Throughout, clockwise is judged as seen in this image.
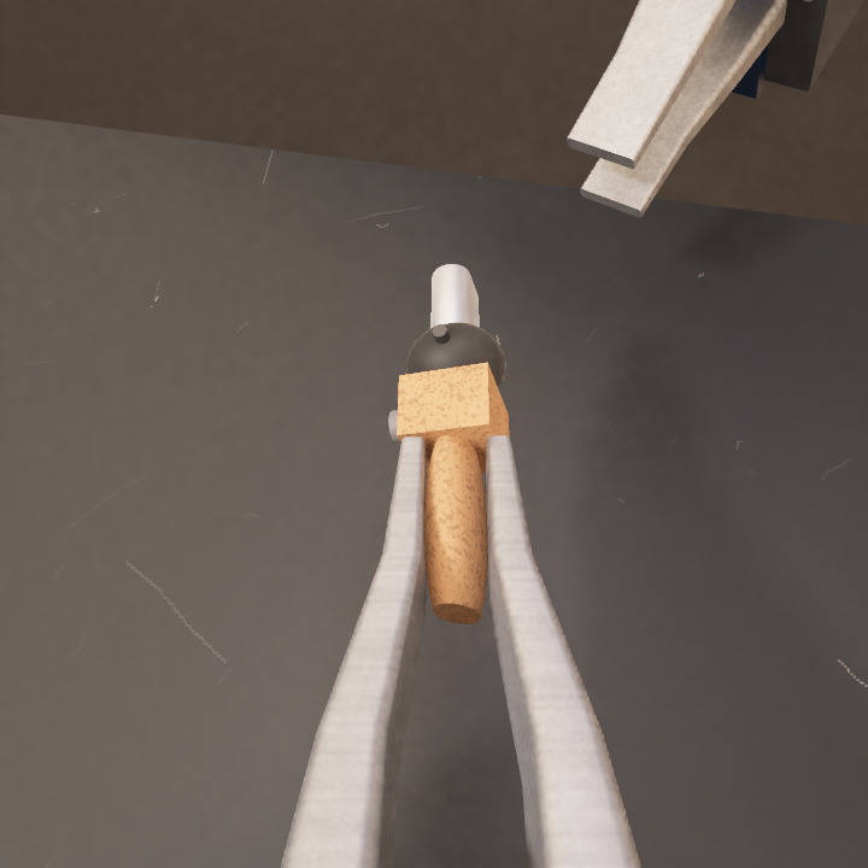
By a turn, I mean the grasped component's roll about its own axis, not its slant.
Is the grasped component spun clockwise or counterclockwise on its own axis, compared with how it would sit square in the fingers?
counterclockwise
